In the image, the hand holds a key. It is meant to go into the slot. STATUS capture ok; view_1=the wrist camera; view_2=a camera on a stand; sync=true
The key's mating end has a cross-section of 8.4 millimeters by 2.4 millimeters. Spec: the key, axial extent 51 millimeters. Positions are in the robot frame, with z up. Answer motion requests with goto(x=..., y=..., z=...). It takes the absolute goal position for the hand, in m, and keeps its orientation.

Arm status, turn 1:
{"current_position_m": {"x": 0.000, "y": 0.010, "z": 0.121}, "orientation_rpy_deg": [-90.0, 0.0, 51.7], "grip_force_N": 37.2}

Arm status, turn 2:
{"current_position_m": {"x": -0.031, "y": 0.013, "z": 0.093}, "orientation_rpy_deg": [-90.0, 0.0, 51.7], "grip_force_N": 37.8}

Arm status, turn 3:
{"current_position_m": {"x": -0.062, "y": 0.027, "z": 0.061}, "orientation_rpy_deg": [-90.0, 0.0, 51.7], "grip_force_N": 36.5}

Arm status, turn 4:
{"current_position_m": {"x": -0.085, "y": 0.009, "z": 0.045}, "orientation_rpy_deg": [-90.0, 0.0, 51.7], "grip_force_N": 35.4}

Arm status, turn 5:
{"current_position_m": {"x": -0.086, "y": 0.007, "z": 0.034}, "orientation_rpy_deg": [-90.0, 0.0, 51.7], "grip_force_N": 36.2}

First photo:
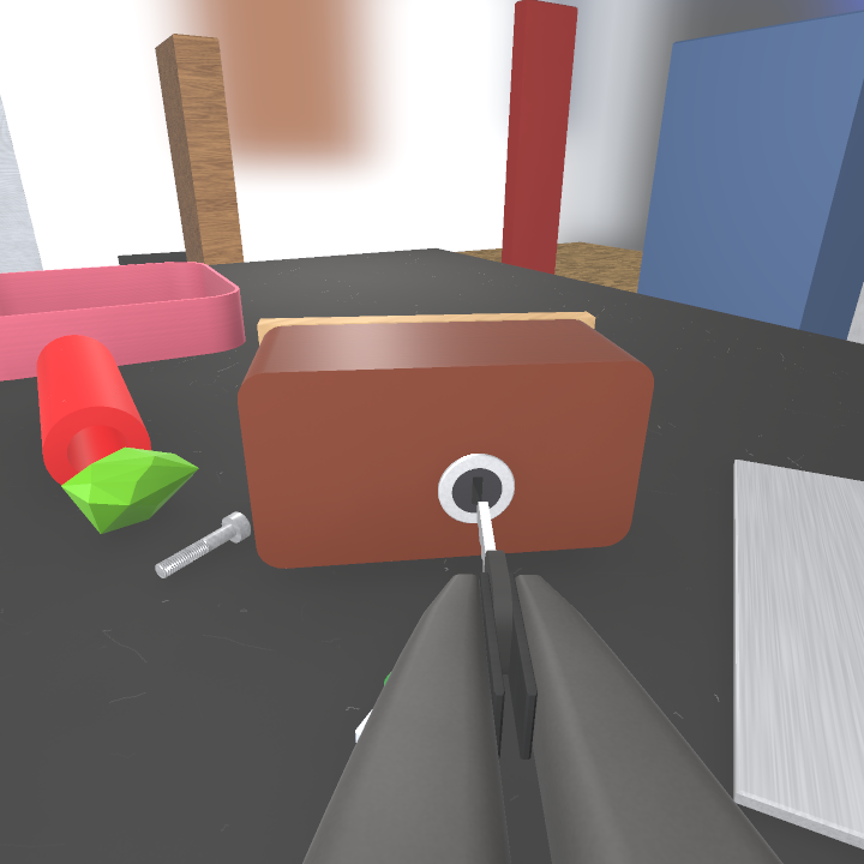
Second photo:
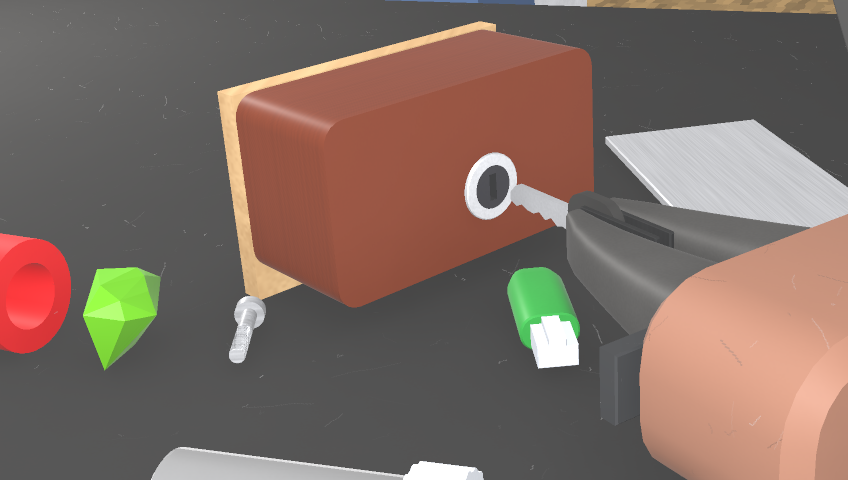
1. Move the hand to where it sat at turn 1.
goto(x=0.000, y=0.010, z=0.121)
